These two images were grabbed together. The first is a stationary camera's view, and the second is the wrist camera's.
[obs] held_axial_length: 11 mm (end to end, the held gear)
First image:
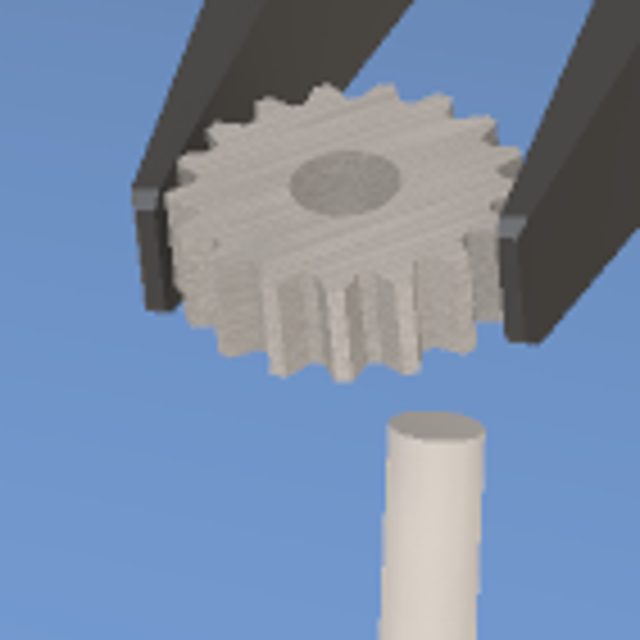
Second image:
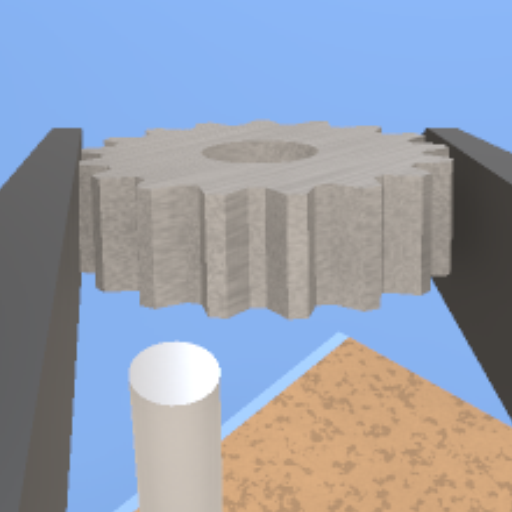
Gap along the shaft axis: 15.7 mm

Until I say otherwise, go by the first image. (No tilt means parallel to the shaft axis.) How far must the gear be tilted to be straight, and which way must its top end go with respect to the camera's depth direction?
19 degrees, top end away from the camera

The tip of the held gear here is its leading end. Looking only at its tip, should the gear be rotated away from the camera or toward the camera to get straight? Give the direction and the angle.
Toward the camera, 19°
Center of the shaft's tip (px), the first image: (436, 425)
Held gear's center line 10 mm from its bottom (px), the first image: (346, 194)
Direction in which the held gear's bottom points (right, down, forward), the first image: [0.11, 0.92, 0.37]
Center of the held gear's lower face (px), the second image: (261, 255)
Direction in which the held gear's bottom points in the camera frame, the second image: [0.04, 0.98, 0.18]
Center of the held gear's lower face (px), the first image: (353, 272)

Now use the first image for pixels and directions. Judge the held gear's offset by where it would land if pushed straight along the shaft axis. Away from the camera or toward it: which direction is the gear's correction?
Toward the camera.

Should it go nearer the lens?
Yes
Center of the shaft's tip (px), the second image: (174, 372)
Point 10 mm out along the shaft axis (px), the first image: (440, 335)
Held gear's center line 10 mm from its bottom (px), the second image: (259, 165)

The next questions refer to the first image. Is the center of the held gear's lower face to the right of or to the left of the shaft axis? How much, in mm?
Left, 9.7 mm

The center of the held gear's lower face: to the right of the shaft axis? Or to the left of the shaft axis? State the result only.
Left

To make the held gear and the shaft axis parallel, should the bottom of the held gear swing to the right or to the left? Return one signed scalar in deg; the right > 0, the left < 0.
-7

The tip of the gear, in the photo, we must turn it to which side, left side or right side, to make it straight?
left
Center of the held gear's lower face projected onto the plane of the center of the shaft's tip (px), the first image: (348, 413)
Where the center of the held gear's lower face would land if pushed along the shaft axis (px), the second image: (260, 365)
